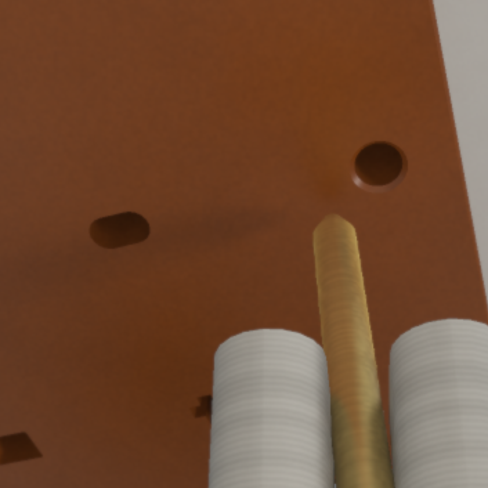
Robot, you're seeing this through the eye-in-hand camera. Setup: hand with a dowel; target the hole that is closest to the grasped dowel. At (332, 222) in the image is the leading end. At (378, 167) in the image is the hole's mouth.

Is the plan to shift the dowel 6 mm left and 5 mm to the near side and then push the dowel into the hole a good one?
No. That move goes the wrong way. Swing the dowel's tail end 3.2° left, pivoting on its leading end. Shift the dowel 6 mm right and 5 mm to the near side. Then guide it straight in.
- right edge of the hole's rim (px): (403, 165)
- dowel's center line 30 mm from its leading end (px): (354, 398)
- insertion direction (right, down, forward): [0.00, -0.70, 0.71]
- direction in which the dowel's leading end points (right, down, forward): [-0.05, -0.70, 0.71]
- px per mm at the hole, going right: 8.5
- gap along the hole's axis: 3 mm
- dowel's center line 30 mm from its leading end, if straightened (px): (336, 398)
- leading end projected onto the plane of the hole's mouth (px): (332, 206)
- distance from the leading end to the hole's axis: 8 mm
